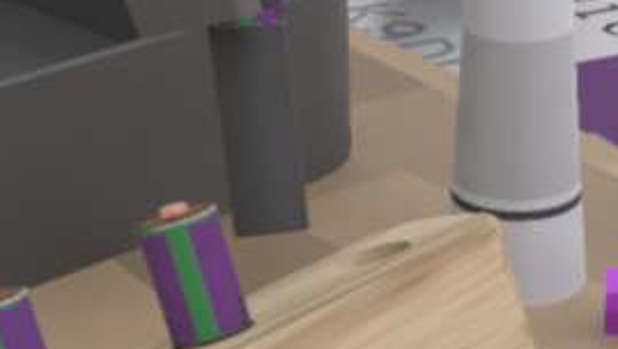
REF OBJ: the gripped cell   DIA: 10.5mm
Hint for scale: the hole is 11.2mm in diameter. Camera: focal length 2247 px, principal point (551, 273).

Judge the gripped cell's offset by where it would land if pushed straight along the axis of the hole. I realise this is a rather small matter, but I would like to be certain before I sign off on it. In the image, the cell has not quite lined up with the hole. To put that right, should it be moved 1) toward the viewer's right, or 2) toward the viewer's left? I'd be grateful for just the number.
1
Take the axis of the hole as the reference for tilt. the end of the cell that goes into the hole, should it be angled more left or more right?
right
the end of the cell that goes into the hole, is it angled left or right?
left
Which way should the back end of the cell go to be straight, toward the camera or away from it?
Toward the camera, by 9°.
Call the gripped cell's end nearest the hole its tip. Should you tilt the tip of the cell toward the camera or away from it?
away
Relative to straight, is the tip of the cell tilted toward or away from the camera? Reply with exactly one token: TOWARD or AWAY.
TOWARD
